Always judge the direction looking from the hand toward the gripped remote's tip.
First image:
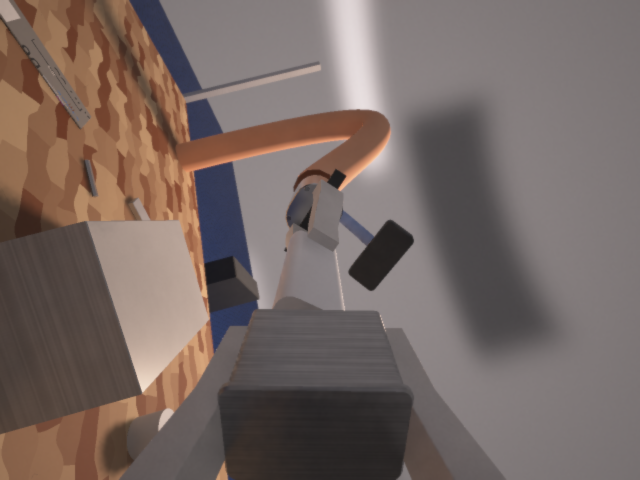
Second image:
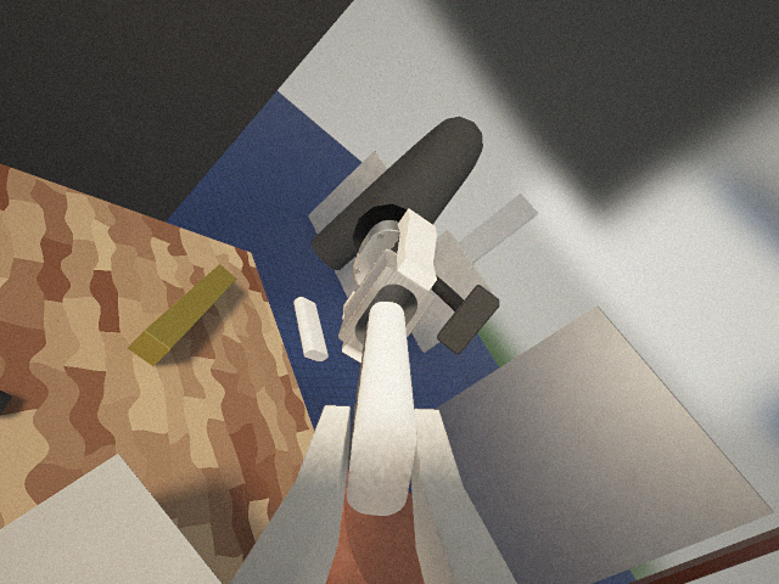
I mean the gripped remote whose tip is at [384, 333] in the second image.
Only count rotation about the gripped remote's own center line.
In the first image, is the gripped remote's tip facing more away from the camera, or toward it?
toward

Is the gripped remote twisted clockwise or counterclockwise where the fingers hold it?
clockwise
